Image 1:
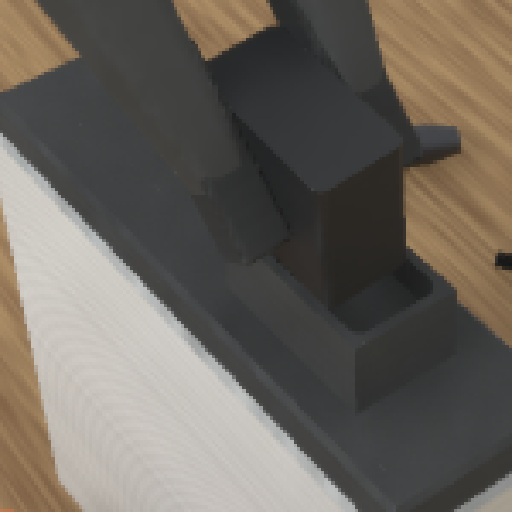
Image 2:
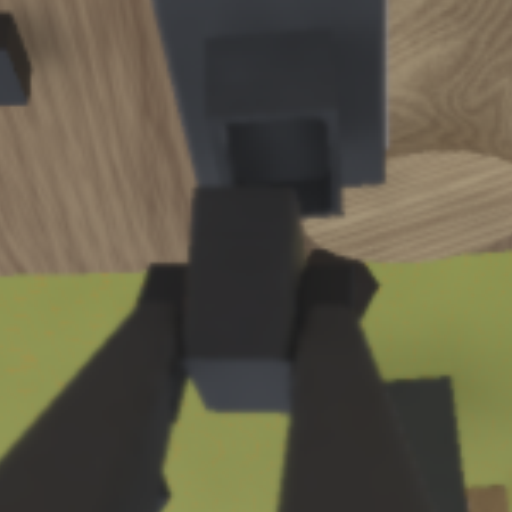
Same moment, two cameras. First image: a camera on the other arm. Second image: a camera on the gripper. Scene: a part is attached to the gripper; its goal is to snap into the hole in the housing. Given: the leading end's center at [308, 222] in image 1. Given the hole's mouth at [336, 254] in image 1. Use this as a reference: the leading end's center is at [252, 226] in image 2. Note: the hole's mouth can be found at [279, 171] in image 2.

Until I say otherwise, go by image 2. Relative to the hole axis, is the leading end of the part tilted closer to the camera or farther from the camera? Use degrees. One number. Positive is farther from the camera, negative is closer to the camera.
-4.8

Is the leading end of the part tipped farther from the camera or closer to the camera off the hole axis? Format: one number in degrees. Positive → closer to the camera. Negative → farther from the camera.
+4.8

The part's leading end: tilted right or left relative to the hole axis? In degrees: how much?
right, 5.1 degrees

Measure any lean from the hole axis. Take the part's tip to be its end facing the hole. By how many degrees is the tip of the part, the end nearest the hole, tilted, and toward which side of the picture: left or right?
5.1° to the right
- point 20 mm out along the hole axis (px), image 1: [332, 140]
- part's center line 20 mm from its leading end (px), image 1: [297, 116]
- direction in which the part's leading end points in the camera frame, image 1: [0.06, 0.66, 0.75]
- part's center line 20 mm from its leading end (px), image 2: [245, 372]
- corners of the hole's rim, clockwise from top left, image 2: [218, 124], [326, 116], [333, 212], [238, 219]
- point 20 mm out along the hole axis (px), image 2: [288, 307]
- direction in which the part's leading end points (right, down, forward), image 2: [0.00, -0.83, 0.56]
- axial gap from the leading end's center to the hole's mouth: 0.008 m
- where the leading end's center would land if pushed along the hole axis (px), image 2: [249, 172]
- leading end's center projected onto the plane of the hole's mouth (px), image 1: [310, 266]

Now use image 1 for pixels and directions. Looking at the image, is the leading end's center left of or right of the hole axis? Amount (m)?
left, 0.003 m

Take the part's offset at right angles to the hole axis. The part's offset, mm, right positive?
-3 mm
